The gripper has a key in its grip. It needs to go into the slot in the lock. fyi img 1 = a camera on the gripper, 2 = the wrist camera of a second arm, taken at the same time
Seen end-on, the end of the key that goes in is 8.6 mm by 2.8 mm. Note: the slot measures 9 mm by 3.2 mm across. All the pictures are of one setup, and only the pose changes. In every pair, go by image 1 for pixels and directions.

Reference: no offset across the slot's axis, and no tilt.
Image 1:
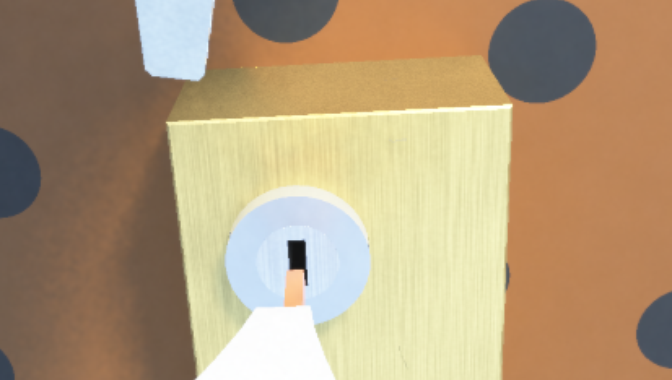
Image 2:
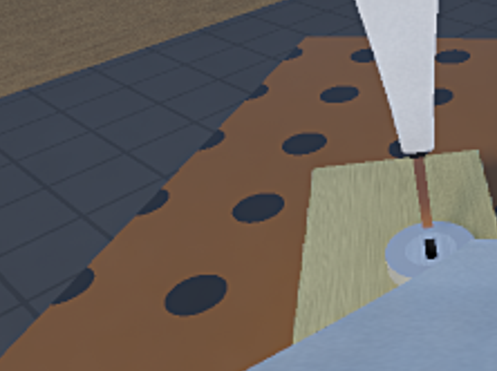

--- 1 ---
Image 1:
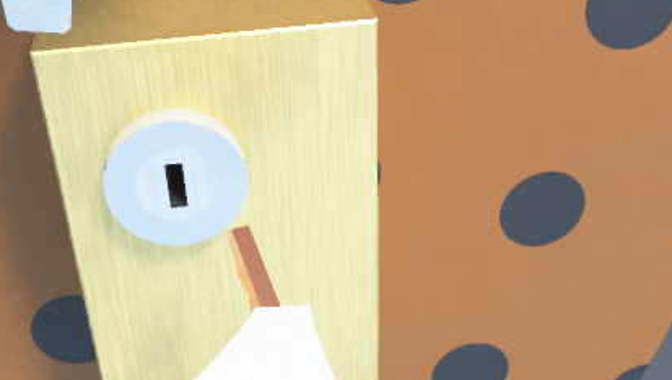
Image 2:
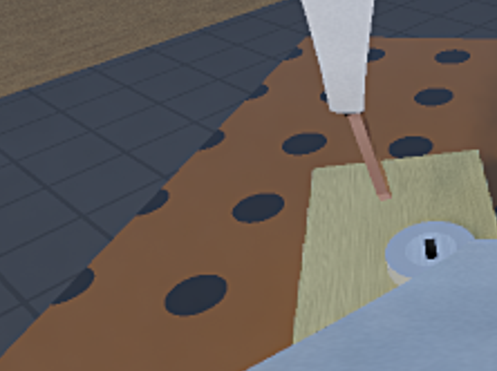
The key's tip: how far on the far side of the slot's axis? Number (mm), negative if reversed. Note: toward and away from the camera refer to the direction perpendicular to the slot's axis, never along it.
-1
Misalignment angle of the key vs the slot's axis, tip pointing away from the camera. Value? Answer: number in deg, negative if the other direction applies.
-11
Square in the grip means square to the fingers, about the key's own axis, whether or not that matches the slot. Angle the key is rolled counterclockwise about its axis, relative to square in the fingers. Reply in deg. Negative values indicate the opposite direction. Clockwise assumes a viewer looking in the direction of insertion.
3
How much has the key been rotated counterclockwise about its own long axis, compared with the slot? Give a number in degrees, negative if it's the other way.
0
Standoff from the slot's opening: 20 mm

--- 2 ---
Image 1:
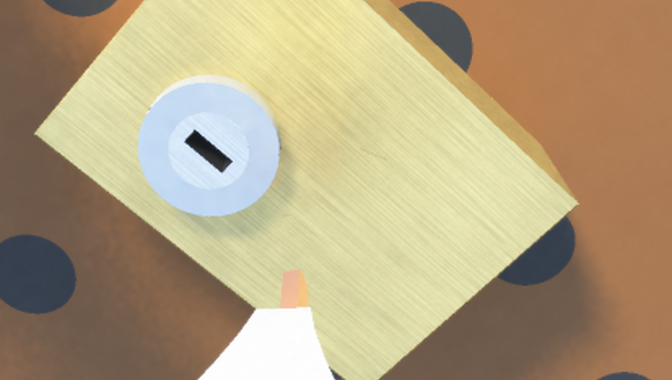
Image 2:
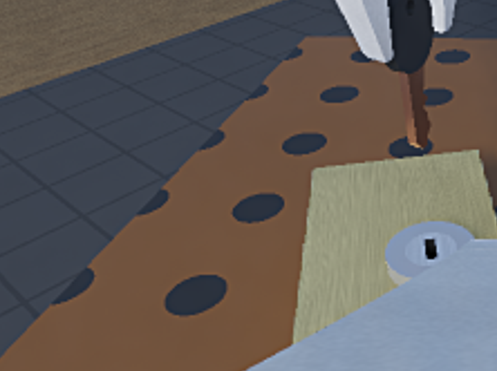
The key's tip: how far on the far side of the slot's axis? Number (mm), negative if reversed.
14
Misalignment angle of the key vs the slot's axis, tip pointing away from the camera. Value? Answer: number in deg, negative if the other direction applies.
0
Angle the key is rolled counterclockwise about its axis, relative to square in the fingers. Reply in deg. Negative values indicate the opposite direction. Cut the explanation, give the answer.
10
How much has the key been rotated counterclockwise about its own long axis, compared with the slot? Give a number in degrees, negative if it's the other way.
-34
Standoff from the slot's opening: 20 mm
